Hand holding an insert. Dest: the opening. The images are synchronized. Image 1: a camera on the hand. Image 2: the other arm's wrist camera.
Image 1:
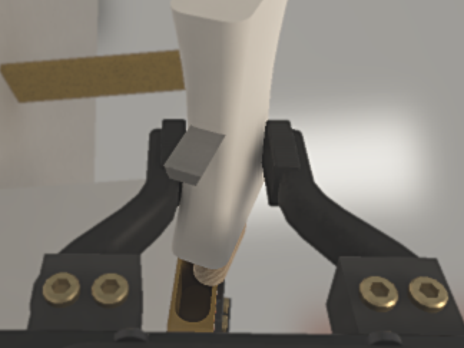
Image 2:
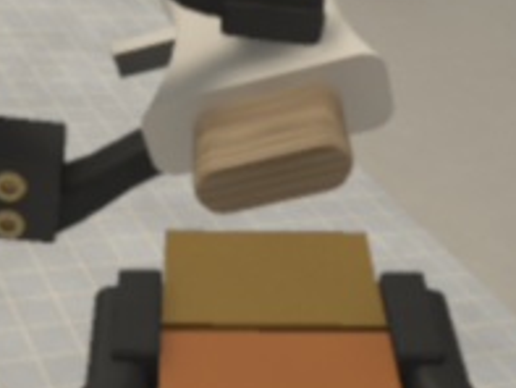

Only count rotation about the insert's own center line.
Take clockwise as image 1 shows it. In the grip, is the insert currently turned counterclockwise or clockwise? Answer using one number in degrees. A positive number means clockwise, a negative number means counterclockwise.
+23
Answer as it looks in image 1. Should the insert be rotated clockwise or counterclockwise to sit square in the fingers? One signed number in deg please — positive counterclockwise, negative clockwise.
+23
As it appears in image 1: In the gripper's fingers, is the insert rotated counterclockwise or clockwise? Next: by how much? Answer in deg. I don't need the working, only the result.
Clockwise, 23°
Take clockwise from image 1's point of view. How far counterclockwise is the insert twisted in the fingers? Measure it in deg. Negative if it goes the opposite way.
-23
